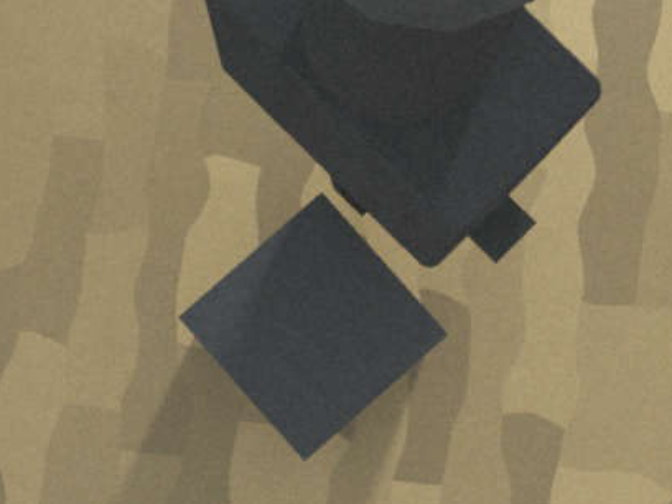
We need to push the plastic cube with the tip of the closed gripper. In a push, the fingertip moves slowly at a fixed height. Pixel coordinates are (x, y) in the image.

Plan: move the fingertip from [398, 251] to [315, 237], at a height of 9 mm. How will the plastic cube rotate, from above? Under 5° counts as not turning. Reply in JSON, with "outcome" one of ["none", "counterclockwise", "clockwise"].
{"outcome": "counterclockwise"}
